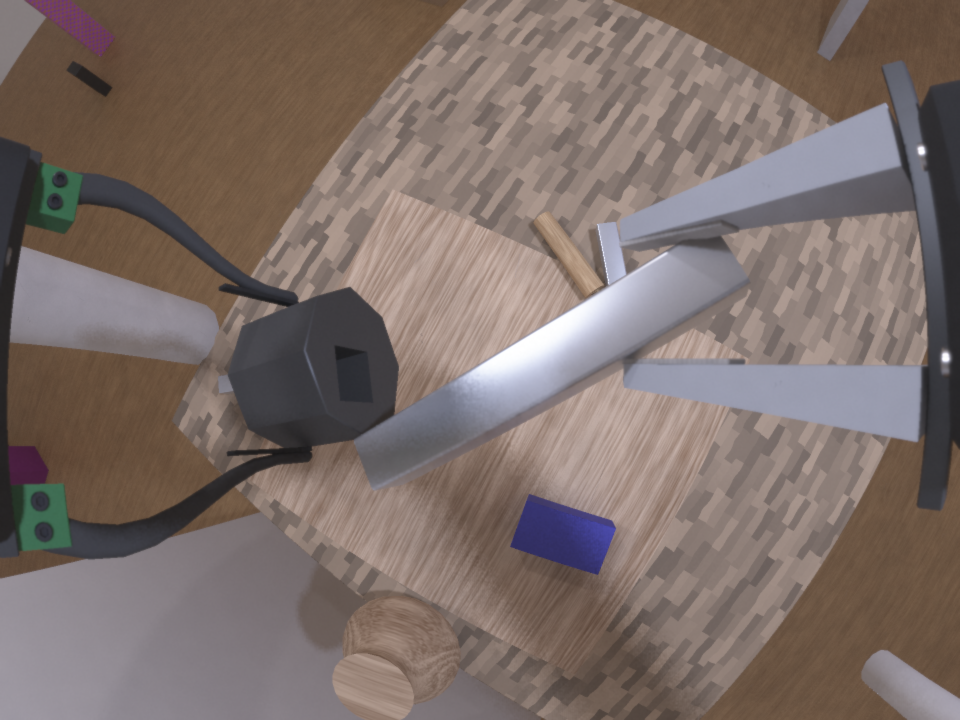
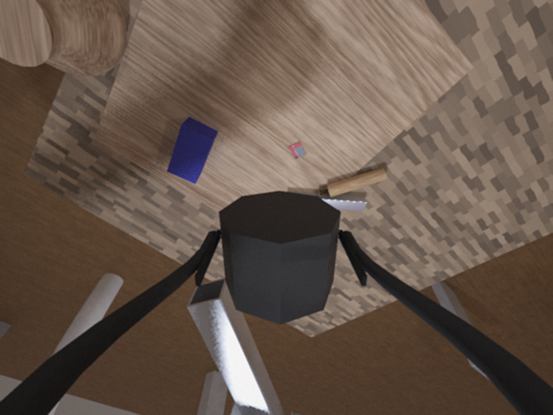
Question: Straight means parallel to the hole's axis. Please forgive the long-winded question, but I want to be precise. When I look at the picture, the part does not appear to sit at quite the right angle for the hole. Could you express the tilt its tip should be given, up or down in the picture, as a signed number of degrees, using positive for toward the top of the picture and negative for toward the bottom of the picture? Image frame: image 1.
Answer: +17°
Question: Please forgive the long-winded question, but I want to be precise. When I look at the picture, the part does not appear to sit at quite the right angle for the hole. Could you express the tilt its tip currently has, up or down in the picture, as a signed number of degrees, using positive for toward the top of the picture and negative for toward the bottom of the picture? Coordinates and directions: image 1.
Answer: -17°
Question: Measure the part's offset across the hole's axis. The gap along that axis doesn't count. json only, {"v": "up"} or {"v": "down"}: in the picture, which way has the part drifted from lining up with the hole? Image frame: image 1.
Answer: {"v": "down"}
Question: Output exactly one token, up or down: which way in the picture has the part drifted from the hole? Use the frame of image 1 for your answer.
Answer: down
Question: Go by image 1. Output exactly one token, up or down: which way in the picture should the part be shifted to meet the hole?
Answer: up
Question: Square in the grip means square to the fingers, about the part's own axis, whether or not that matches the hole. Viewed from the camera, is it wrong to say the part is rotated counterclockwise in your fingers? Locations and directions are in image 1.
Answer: Yes
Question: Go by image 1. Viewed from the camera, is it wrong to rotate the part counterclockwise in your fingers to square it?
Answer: No
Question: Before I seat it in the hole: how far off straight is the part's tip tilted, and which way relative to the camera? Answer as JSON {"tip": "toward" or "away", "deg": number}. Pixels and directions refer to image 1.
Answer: {"tip": "away", "deg": 2}
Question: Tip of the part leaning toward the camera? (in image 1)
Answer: No
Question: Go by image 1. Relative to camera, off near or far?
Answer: Near
